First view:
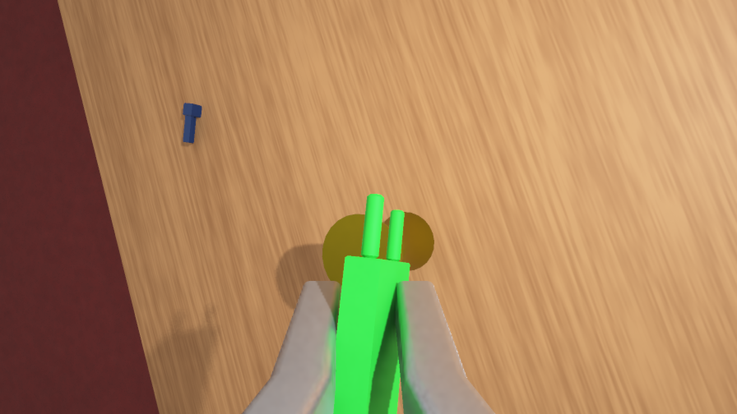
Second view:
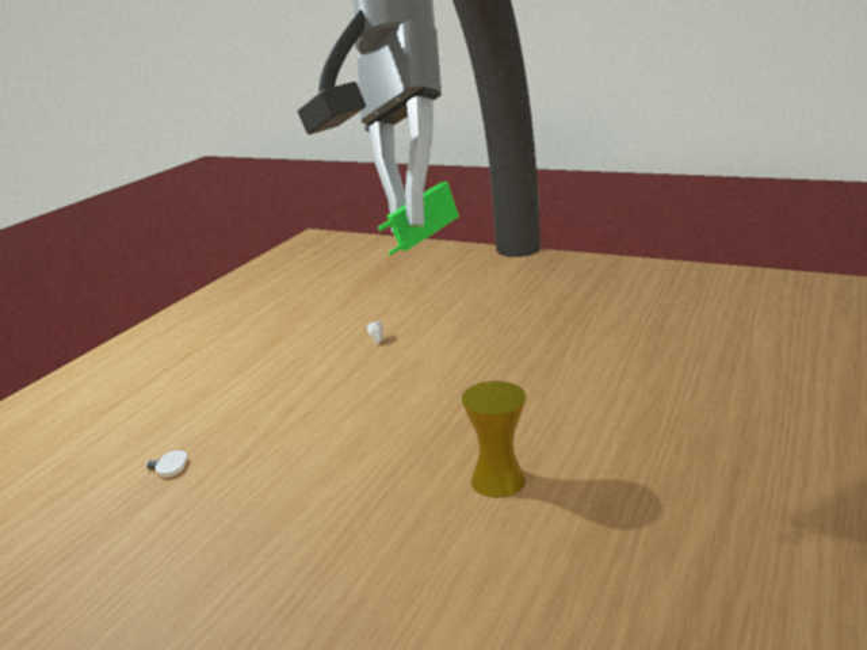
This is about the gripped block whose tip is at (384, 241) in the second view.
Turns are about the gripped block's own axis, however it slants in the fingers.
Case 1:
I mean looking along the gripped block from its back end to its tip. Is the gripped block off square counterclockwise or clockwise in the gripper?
Counterclockwise

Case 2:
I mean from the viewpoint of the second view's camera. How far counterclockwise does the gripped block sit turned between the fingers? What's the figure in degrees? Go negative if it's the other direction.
-16

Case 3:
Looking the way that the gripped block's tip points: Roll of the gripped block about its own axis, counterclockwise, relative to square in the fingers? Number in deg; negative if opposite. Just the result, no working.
16

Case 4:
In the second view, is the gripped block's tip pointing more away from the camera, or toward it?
Toward

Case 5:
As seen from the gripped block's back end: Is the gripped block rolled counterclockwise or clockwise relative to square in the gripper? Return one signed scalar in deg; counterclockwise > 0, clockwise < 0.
16
